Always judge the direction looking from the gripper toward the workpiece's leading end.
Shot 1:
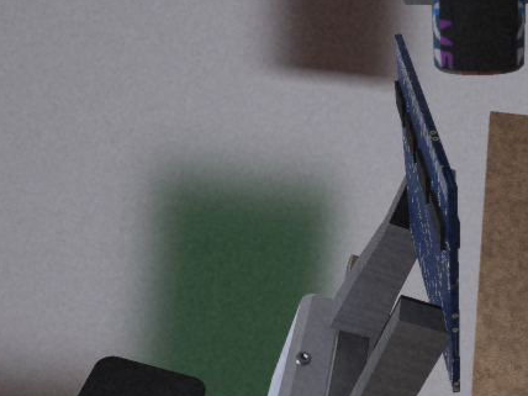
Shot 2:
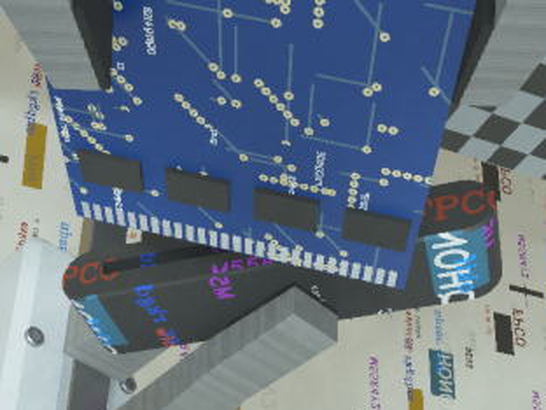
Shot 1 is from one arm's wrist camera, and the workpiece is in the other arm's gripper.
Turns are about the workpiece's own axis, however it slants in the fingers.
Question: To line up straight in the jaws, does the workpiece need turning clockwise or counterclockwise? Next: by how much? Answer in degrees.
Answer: counterclockwise, 13 degrees

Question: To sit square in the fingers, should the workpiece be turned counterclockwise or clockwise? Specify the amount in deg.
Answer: counterclockwise, 13 degrees
